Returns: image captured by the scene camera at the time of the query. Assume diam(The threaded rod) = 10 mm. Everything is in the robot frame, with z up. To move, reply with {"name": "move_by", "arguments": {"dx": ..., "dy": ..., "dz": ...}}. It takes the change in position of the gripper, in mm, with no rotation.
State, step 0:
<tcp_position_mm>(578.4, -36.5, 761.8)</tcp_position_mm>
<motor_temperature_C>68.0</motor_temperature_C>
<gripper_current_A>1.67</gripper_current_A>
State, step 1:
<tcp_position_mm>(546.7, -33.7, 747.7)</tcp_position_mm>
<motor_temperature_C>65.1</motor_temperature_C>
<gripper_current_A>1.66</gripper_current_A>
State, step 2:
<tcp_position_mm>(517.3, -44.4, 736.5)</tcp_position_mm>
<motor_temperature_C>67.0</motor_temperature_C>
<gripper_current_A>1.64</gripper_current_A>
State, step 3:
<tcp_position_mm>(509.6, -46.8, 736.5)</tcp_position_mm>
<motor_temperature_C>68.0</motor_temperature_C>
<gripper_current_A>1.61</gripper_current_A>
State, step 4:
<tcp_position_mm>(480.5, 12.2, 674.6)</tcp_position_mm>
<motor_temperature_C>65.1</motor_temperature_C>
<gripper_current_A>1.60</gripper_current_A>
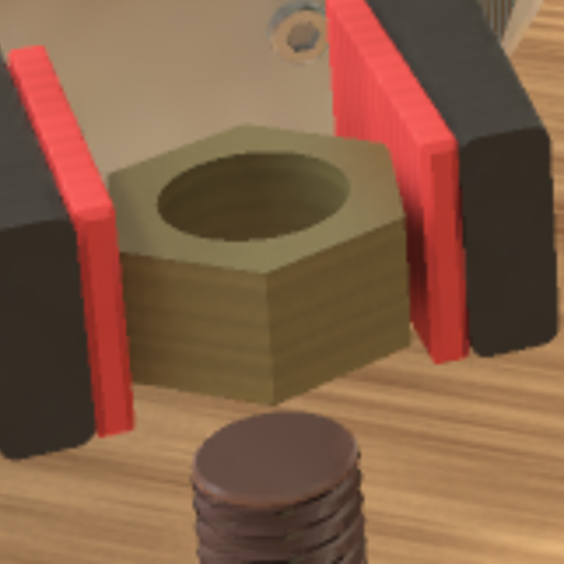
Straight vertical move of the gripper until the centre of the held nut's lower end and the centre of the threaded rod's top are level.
{"name": "move_by", "arguments": {"dx": 0.0, "dy": 0.0, "dz": -8.8}}

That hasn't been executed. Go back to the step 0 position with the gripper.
{"name": "move_by", "arguments": {"dx": 97.9, "dy": -48.7, "dz": 87.2}}

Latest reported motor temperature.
65.1 C
